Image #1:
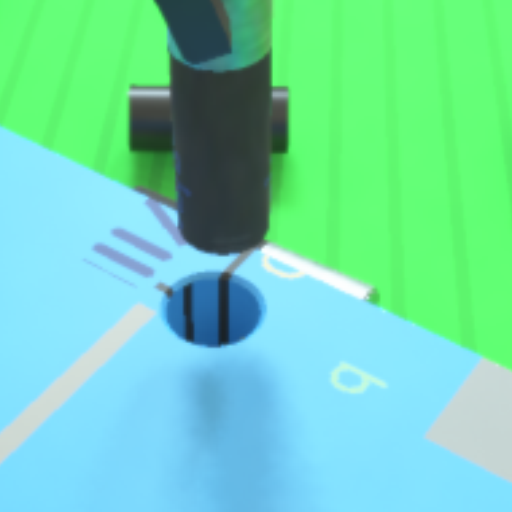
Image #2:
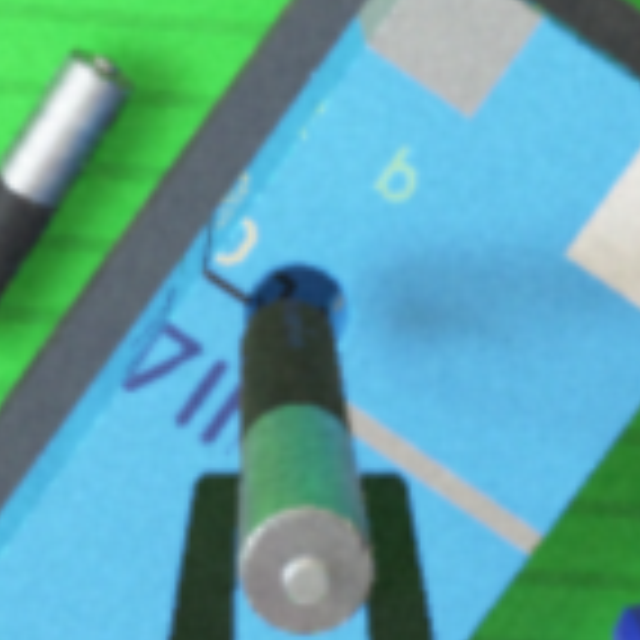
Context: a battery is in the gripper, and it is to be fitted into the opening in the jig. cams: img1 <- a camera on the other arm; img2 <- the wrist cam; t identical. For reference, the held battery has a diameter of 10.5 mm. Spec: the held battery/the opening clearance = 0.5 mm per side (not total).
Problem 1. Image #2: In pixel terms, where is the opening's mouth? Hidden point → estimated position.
(299, 315)
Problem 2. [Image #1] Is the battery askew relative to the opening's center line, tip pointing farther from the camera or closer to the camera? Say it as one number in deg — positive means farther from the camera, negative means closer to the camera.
2
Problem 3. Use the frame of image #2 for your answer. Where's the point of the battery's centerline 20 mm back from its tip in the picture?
(295, 432)
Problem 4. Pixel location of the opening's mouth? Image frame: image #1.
(213, 308)
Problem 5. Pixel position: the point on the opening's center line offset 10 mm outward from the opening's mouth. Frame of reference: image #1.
(213, 247)
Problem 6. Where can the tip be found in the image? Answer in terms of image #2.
(288, 345)
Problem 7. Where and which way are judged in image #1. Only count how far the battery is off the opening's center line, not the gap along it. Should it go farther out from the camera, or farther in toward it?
Farther in toward the camera, 1 mm.
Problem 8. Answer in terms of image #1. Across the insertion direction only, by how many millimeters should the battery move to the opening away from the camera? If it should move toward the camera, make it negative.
-1 mm
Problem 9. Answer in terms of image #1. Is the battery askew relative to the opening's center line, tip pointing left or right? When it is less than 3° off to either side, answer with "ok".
ok
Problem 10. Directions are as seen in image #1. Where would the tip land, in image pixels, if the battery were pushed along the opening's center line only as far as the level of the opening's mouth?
(223, 299)
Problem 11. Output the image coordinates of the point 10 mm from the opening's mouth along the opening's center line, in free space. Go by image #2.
(300, 349)
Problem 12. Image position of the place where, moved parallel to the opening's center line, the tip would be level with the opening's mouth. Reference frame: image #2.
(287, 305)
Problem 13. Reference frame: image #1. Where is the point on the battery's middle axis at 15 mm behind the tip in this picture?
(221, 122)
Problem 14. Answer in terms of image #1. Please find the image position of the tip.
(223, 225)
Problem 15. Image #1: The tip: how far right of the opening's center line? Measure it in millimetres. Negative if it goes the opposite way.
1
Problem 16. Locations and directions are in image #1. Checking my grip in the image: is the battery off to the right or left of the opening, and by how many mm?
Right, 1 mm
